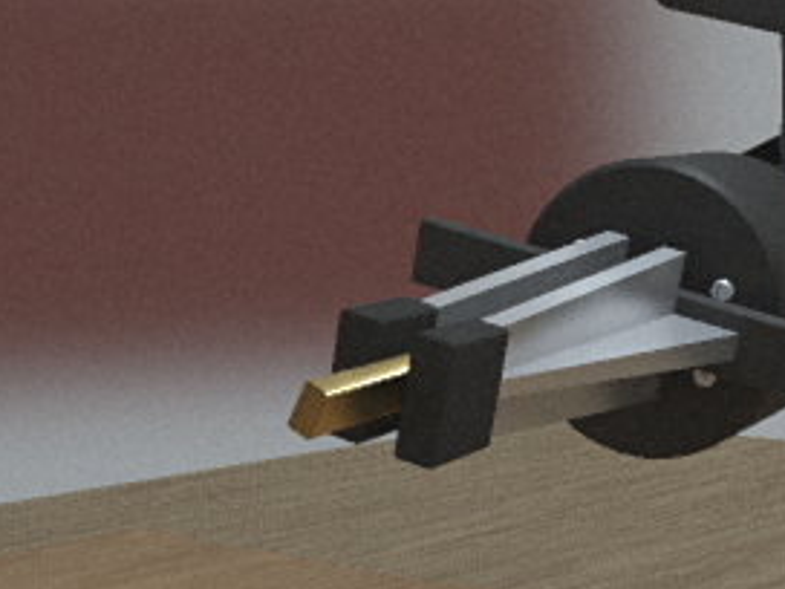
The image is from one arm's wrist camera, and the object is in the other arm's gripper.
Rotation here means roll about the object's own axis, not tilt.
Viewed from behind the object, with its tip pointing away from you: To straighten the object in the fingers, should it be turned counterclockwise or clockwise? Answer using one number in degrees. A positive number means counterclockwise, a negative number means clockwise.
-17
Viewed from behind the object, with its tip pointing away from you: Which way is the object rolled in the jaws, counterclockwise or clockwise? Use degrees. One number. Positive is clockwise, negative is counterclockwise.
-17
